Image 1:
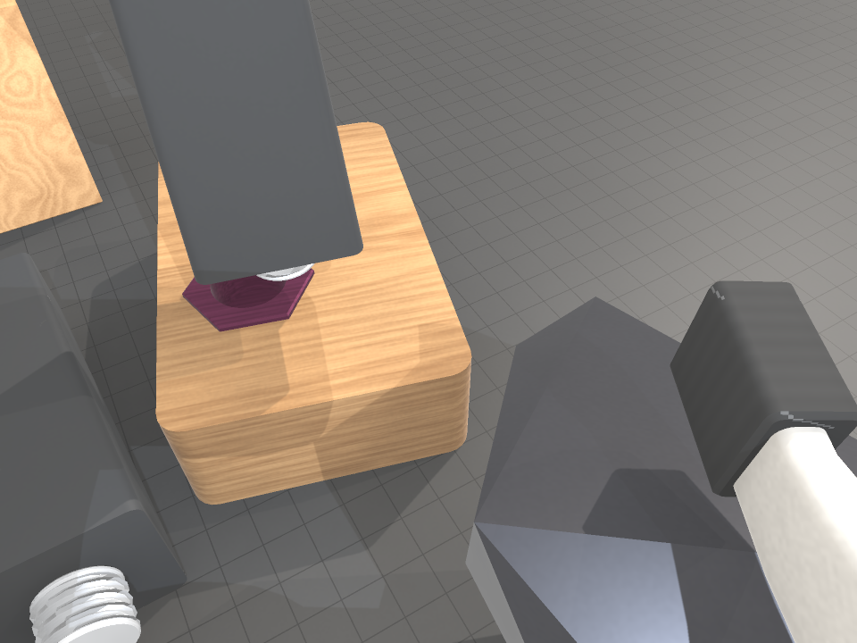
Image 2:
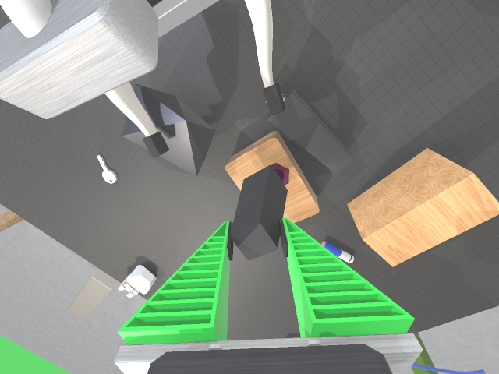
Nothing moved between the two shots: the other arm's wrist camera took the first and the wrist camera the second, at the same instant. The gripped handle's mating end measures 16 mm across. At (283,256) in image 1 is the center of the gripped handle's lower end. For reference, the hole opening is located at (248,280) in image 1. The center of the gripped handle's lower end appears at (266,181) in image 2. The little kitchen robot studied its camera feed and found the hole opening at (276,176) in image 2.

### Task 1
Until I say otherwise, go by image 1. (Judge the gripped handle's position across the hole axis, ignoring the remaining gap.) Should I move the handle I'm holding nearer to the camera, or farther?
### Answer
I should move it farther.

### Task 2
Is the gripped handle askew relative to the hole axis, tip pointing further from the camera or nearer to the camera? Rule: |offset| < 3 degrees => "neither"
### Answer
neither

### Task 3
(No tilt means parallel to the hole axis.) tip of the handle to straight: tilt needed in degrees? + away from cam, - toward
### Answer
-1.8°
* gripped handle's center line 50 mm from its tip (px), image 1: (225,34)
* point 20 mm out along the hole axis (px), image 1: (229,210)
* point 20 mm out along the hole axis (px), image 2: (275,185)
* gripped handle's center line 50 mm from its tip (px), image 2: (261,205)
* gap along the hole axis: 8.4 mm
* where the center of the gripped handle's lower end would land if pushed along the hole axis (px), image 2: (267,177)
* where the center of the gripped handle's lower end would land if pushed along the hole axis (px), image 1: (289,284)

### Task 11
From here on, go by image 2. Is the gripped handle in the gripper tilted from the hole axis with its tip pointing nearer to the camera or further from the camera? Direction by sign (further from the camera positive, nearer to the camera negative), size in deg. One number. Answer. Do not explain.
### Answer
2.6

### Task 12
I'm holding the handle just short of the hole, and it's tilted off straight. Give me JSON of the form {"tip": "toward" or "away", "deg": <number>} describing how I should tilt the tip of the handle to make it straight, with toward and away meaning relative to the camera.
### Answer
{"tip": "toward", "deg": 2.6}
